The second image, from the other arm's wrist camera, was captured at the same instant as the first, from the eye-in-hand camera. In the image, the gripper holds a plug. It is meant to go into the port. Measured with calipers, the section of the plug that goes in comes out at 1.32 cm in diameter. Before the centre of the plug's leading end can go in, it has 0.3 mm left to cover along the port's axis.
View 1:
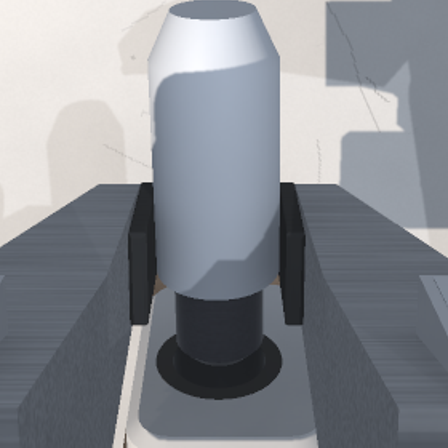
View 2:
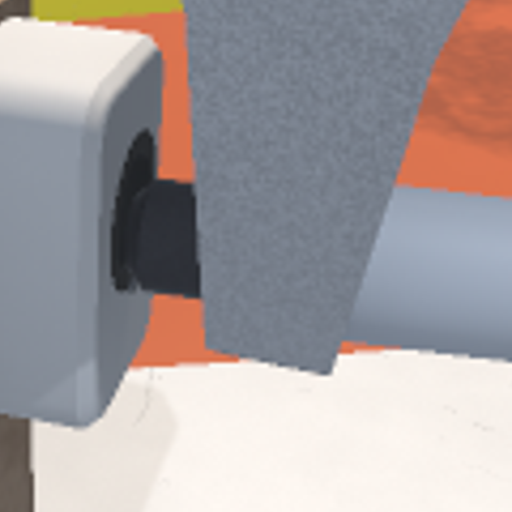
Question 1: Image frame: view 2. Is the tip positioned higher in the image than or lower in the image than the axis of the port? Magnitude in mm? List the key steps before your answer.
Tip at [135, 232], port at [134, 211]
Gap along the axis ≈ 0.3 mm
Pushed straight in, it lands at [132, 232]
Its miss has a component of 21.1 px toward the bottom of the picture
Scale that way ≈ 8.73 px/mm
Offset = 21.1 / 8.73 = 2.4 mm
=> lower, 2.4 mm
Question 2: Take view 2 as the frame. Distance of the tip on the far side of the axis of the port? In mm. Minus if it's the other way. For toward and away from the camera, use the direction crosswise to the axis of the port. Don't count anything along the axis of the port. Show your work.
View 2: tip at [135, 232], port at [134, 211]
View 1: tip at [219, 346], port at [219, 359]
Let g be the gap along the axis, d the offset away from view 2's camera, and s the offset downward in view 2
s ≈ 2.4 mm
In view 2 it looks 0.5 mm out along the axis: 0.97 g + 0.23 d = 0.5
In view 1 it looks 0.1 mm across the axis (right is positive): -0.89 d + 0.46 s = 0.1
Solving: g = 0.2 mm, d = 1.1 mm
=> 1.1
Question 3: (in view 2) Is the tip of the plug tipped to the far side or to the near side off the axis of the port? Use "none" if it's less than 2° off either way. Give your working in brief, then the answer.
If it were straight, the plug would be seen about 77° from end-on
It's seen about 77° from end-on
Its tail end leans 77 - 77 = 0°
=> none
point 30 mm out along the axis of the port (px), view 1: [218, 174]
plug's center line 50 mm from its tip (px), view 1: [213, 32]
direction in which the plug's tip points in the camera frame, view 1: [0.02, 0.95, 0.30]
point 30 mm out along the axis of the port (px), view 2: [395, 251]
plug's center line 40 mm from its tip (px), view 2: [483, 277]
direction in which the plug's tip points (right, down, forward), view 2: [-0.99, -0.12, 0.10]
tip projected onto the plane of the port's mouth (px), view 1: [219, 348]
